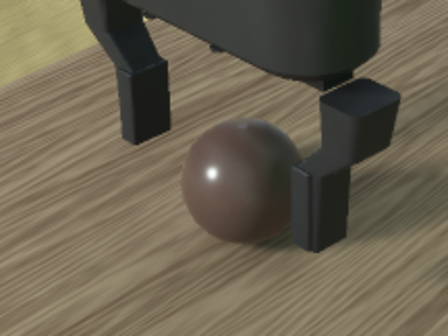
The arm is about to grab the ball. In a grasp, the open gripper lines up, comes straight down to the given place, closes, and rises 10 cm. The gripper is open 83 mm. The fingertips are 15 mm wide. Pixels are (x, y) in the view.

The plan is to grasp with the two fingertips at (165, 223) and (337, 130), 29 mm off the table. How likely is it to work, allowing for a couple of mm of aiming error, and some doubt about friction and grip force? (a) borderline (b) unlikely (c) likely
a
